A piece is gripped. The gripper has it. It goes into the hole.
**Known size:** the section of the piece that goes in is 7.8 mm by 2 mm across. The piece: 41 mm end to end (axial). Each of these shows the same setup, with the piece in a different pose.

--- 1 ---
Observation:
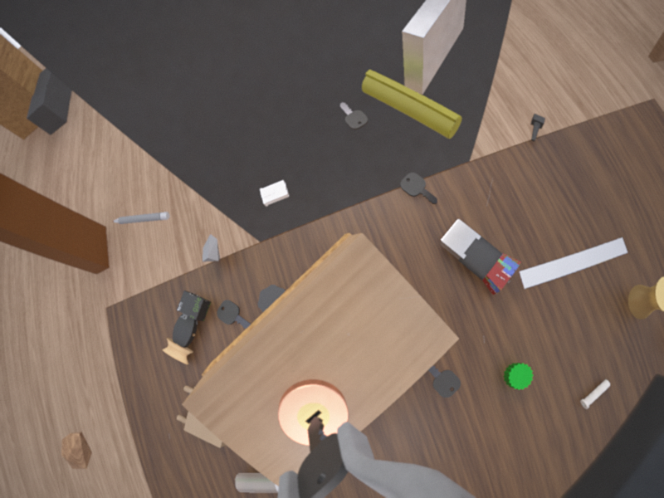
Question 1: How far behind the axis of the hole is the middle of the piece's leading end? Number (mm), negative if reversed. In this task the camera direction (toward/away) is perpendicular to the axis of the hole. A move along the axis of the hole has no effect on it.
-5.1
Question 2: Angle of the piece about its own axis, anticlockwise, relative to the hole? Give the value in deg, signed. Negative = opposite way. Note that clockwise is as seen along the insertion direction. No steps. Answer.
7
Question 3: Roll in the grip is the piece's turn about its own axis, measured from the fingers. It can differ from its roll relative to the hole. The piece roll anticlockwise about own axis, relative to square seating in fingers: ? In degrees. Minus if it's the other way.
5
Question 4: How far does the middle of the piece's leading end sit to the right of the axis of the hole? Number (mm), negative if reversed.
0.5
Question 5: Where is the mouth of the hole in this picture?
[313, 416]
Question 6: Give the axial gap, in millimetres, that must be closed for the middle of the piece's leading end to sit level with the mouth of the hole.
13.1 mm

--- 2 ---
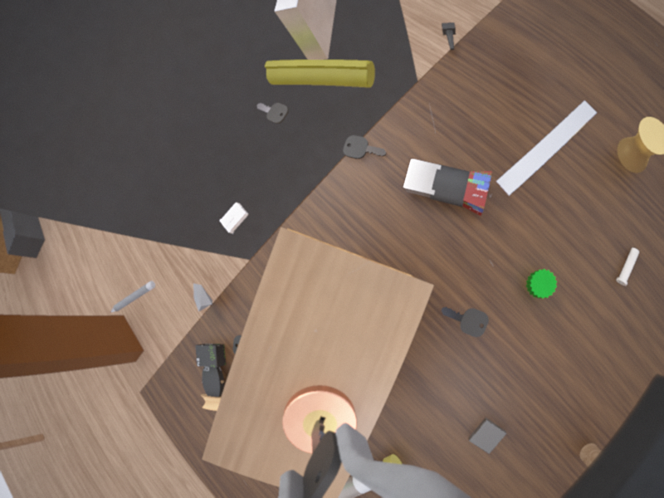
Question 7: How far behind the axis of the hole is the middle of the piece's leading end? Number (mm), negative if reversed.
-3.1
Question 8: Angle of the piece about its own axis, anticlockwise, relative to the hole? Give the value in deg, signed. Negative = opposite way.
-6
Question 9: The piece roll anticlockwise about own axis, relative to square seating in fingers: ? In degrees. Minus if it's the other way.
18
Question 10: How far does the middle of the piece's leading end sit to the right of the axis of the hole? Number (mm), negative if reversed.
-0.9
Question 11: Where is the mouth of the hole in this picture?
[319, 424]
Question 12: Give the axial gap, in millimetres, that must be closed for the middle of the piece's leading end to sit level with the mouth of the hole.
4.8 mm
